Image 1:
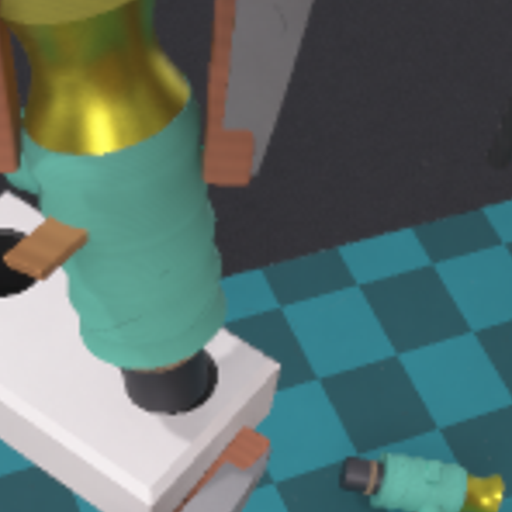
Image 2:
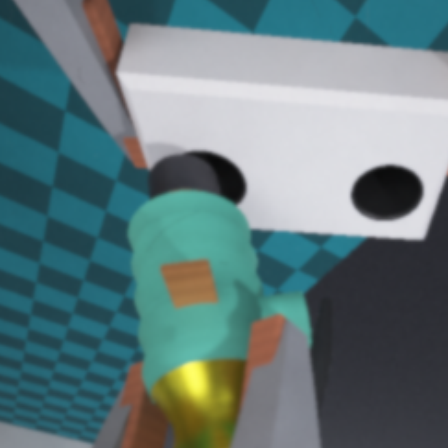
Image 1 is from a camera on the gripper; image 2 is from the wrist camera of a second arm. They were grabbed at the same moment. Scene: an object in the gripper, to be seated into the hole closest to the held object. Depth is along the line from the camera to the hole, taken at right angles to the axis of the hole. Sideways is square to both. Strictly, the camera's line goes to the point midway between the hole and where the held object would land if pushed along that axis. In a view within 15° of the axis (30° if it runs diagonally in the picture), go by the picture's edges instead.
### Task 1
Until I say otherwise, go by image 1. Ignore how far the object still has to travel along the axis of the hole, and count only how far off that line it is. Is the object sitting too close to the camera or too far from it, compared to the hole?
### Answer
Too close
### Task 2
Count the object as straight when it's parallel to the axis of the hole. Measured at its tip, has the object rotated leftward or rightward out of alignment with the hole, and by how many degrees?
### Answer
Rightward, 11.5°
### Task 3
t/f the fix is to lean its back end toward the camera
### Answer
true
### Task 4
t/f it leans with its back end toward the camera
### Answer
false
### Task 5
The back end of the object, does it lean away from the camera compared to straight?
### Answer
Yes
